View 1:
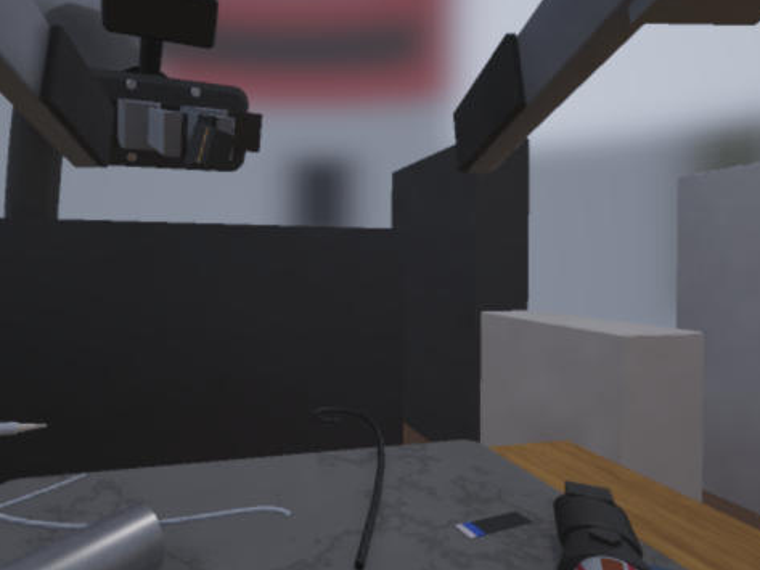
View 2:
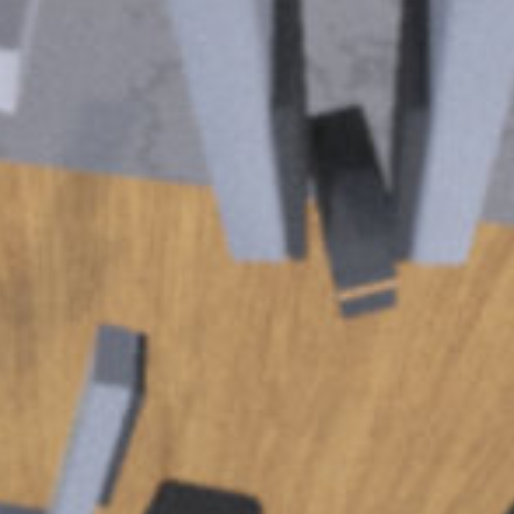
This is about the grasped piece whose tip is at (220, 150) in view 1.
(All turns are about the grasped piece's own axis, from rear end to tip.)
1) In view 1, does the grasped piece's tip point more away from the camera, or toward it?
toward

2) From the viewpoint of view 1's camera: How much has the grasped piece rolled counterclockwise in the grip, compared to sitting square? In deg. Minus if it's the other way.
-14.3
